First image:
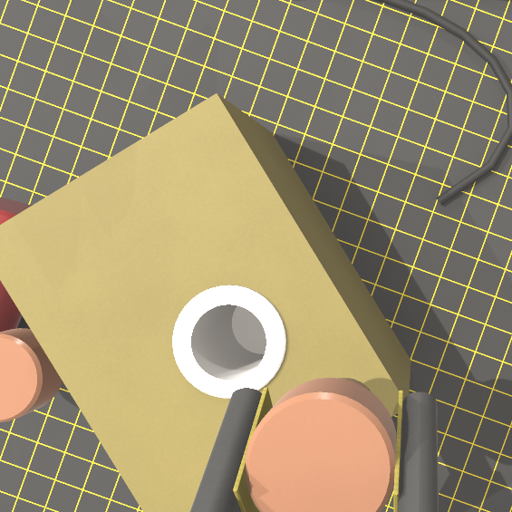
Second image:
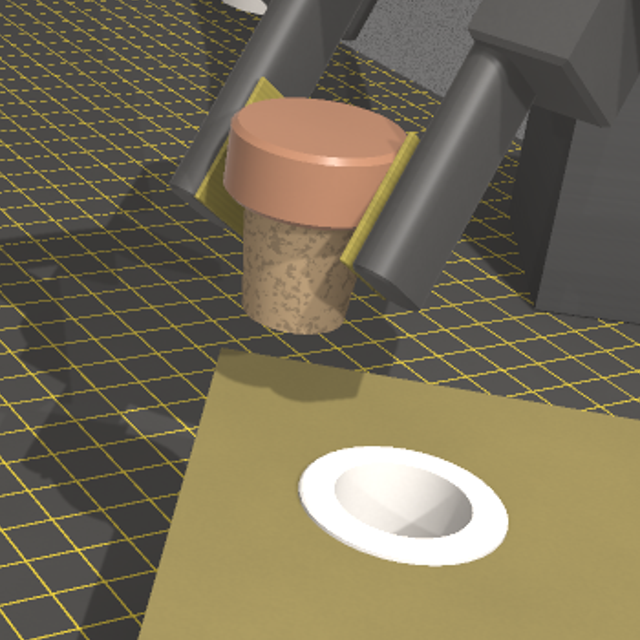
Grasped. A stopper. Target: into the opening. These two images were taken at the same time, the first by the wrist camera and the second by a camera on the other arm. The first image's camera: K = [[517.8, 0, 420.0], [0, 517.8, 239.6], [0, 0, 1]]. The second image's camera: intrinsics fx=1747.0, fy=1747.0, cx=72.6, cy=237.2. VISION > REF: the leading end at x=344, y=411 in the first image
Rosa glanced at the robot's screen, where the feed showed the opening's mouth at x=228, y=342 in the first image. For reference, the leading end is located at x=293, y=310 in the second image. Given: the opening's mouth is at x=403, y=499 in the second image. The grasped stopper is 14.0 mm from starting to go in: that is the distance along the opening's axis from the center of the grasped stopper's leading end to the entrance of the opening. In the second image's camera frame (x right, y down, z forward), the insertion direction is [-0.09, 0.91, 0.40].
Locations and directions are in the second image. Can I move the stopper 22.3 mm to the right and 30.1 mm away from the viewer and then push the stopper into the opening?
Not yet. That move goes the wrong way. Move the stopper 22.3 mm to the right and 30.1 mm toward the viewer. Then push it straight in.
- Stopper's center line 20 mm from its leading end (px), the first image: x=330, y=442
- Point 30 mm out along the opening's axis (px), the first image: x=179, y=369
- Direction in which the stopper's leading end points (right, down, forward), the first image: [0.00, -0.01, 1.00]
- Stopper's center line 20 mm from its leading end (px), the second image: x=310, y=201
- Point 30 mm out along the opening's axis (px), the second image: x=437, y=325
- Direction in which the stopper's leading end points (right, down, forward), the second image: [-0.09, 0.91, 0.40]
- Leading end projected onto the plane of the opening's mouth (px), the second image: x=281, y=383
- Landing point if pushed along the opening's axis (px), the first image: x=351, y=394
